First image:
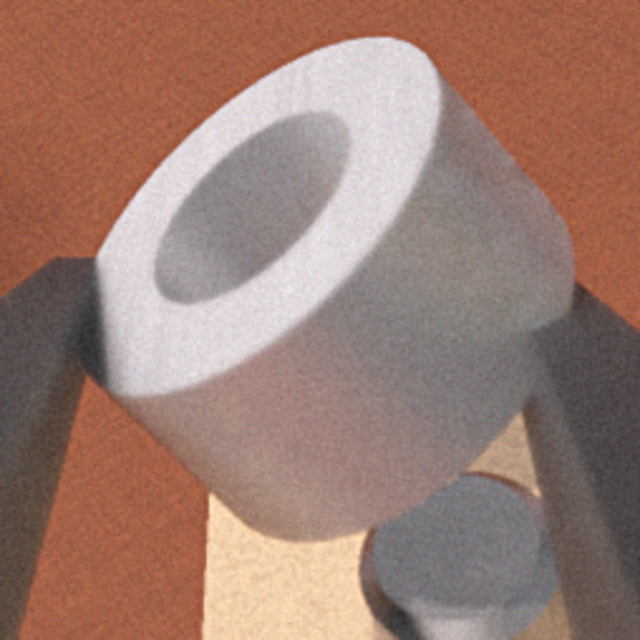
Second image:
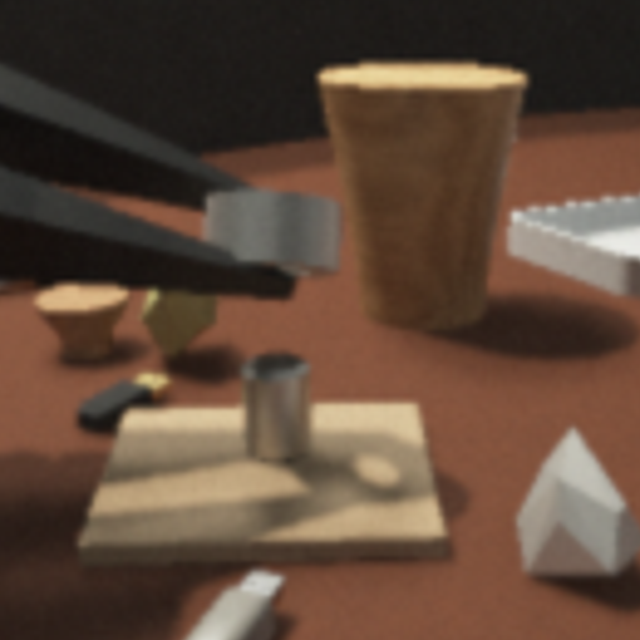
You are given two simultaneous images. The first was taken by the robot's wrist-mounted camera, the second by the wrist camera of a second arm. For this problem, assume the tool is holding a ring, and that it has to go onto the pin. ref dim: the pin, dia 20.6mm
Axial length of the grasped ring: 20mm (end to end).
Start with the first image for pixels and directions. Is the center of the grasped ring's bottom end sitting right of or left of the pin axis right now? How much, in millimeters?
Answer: 0.0 mm
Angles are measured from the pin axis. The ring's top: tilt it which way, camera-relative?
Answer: Toward the camera.
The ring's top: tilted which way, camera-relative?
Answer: Away from the camera.
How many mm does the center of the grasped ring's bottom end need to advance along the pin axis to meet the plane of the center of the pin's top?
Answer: 28.1 mm
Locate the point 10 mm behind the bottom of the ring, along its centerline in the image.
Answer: [319, 277]
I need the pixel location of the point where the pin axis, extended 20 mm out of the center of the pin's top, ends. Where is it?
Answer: [407, 410]
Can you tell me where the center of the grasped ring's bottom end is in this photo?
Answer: [387, 349]
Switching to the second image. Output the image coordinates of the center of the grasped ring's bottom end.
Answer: [270, 270]
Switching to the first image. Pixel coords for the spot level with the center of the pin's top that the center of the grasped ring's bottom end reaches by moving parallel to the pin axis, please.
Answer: [455, 544]
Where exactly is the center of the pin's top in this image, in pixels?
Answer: [454, 544]
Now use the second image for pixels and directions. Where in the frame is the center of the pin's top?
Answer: [274, 361]
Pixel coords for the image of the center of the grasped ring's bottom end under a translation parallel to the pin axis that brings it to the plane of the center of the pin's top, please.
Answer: [275, 361]
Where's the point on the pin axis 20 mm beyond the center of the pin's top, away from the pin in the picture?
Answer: [271, 297]
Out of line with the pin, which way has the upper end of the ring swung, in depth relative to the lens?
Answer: Away from the lens
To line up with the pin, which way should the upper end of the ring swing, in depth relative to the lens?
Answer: Toward the lens
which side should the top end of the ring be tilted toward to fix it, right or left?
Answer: left
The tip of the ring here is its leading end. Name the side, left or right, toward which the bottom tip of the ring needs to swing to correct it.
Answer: right
